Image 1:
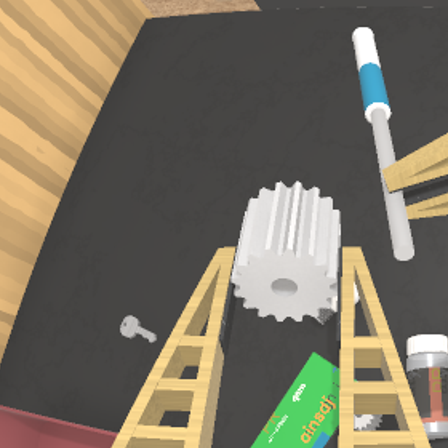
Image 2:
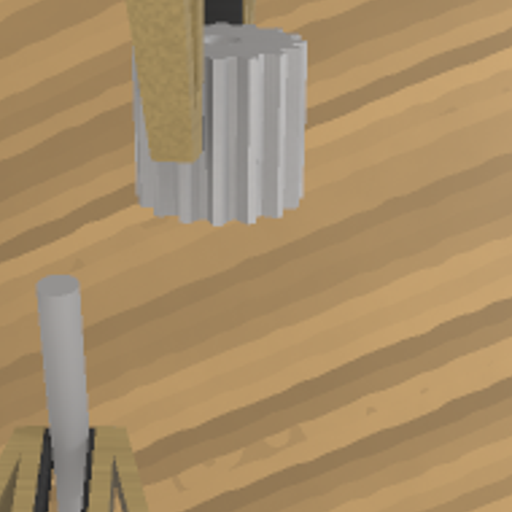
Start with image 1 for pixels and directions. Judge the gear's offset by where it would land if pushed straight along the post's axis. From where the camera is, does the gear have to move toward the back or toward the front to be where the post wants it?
back
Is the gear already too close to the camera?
Yes
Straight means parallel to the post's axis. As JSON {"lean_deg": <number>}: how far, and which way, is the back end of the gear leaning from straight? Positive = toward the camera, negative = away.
{"lean_deg": -2}
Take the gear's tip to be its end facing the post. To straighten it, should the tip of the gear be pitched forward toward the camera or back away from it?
The tip should be pitched back away from the camera.
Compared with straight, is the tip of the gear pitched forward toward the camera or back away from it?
The tip is pitched forward toward the camera.
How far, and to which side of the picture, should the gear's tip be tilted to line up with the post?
4° to the left
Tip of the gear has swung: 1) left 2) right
2
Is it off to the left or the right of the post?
left
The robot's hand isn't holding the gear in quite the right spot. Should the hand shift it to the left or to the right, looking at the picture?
It should shift it to the right.
